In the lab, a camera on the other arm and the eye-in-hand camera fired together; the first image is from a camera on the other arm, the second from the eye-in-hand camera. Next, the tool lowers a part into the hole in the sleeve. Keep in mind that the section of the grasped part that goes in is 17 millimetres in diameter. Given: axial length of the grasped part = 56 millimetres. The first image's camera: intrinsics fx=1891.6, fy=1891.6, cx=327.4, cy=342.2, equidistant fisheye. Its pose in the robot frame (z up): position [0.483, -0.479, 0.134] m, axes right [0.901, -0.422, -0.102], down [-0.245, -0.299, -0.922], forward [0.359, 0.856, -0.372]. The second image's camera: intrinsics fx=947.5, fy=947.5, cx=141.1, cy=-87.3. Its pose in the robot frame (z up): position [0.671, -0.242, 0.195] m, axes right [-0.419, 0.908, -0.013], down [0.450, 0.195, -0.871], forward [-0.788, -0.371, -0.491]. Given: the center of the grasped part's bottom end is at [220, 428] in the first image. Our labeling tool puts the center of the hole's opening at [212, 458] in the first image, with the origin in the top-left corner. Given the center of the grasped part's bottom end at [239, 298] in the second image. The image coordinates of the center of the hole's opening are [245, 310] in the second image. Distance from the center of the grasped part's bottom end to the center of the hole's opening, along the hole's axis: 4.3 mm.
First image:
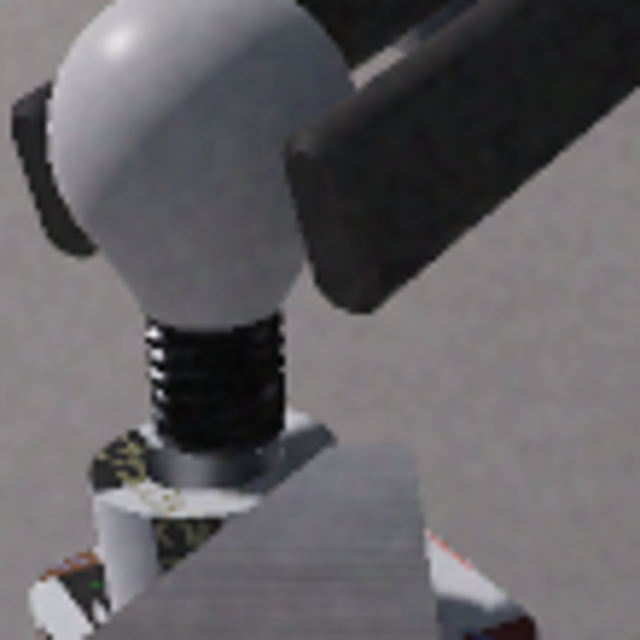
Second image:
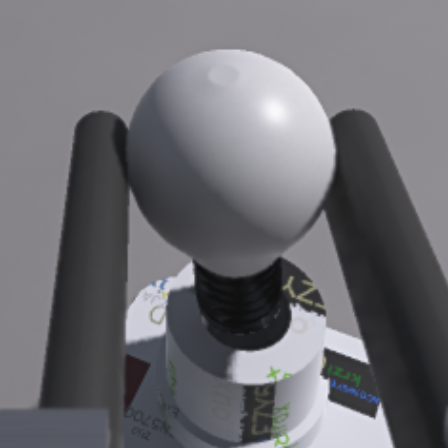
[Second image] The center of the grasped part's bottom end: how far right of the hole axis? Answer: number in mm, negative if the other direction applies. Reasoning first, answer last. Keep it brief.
Leading end at [239, 298], hole at [245, 310]
Gap along the axis ≈ 4.3 mm
Pushed straight in, it lands at [238, 313]
Its miss has a component of 7.2 px left
Scale that way ≈ 5.14 px/mm
Offset = 7.2 / 5.14 = 1.4 mm
Answer: -1.4
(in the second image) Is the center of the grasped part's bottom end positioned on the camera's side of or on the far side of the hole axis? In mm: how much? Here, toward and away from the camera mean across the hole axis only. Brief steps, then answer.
The second image: leading end at [239, 298], hole at [245, 310]
The first image: leading end at [220, 428], hole at [212, 458]
Let g be the gap along the axis, d the offset away from the second image's camera, and s the offset to the right in the second image
s ≈ -1.4 mm
In the second image it looks 2.1 mm out along the axis: 0.62 g + 0.79 d = 2.1
In the first image it looks 3.6 mm out along the axis: 0.91 g - 0.24 d + 0.34 s = 3.6
Solving: g = 4.3 mm, d = -0.7 mm
Answer: camera's side, 0.7 mm
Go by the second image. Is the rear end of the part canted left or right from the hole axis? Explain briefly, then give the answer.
Leading end at [239, 298]
50 mm back along its center line: [225, 103]
If it were straight, that would be at [250, 98]
The difference has a component of 24.3 px left
At about 6.0 px/mm, that's 24.3 / 6.0 = 4.0 mm
Its rear end leans asin(4.0 / 50) = 5° that way, so its leading end points right
Answer: left
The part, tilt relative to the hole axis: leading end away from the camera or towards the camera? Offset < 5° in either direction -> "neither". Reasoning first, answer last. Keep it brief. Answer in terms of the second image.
Leading end at [239, 298]
50 mm back along its center line: [225, 103]
If it were straight, that would be at [250, 98]
The difference has a component of 6.2 px towards the camera
At about 3.94 px/mm, that's 6.2 / 3.94 = 1.6 mm
Its rear end leans asin(1.6 / 50) = 2° that way, so its leading end points away from the camera
Answer: neither
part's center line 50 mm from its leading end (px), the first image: [199, 32]
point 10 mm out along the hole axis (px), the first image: [202, 385]
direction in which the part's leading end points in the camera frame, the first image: [0.02, 0.91, 0.41]
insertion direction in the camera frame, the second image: [0.01, 0.87, 0.49]
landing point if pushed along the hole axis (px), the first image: [224, 459]
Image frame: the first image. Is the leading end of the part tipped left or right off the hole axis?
left
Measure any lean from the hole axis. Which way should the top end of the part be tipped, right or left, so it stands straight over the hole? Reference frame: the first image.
It should be tipped left.
